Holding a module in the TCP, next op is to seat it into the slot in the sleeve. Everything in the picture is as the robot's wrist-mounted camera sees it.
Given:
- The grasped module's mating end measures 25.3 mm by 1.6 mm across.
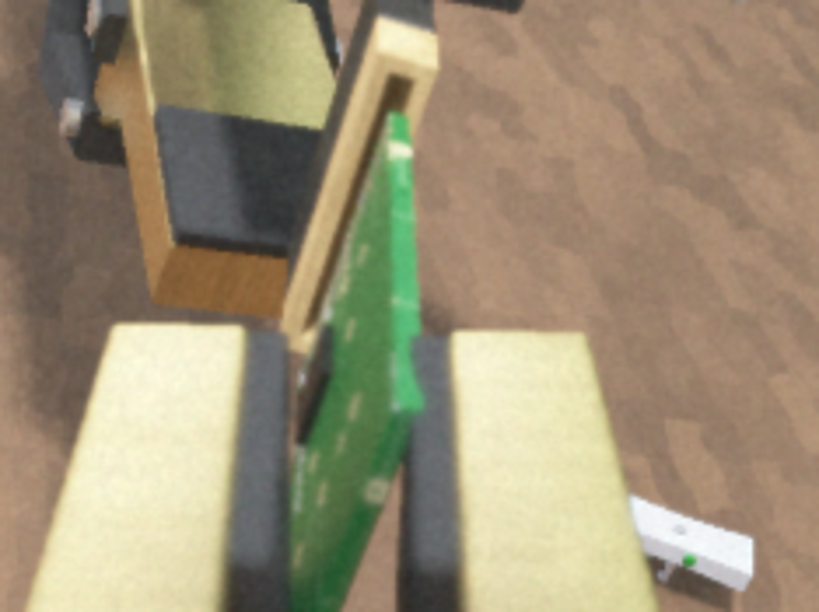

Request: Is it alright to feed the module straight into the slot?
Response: Yes. It's lined up and straight, so slide it straight in.

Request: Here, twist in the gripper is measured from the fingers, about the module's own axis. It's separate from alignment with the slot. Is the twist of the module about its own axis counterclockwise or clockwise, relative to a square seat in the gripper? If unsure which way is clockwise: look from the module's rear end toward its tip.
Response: Clockwise

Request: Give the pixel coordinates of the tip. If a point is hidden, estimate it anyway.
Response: [351, 253]

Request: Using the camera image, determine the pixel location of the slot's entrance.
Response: [354, 215]

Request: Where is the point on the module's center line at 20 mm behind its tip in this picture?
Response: [348, 390]

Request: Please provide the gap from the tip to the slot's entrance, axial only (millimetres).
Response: 6.5

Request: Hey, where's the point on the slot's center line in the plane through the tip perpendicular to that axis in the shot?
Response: [353, 252]

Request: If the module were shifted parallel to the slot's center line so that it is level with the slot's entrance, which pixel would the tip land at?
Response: [352, 215]

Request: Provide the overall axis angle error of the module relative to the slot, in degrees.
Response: 0
